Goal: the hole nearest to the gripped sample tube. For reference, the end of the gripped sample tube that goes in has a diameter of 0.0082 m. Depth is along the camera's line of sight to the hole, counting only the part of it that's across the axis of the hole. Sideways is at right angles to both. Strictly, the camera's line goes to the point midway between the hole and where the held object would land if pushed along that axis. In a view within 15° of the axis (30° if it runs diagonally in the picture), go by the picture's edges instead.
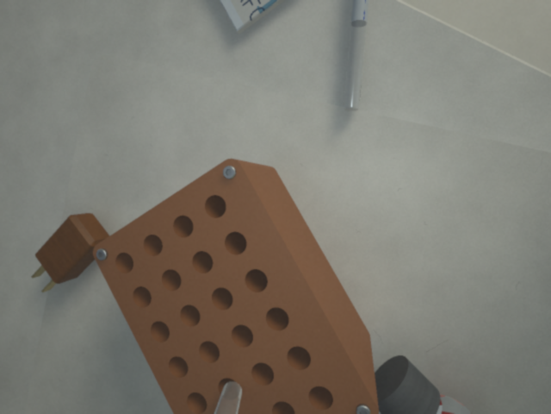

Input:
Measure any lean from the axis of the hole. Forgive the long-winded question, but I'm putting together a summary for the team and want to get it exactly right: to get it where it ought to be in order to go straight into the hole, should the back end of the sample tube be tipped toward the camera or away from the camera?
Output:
Away

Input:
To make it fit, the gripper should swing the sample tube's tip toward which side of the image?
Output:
Right

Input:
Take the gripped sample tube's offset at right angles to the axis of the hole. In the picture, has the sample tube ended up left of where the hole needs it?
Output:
No

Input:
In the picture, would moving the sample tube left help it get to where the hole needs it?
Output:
Yes

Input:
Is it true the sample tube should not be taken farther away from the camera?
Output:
No

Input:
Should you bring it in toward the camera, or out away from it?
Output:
Out away from it

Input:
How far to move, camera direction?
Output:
1 mm away from the camera.
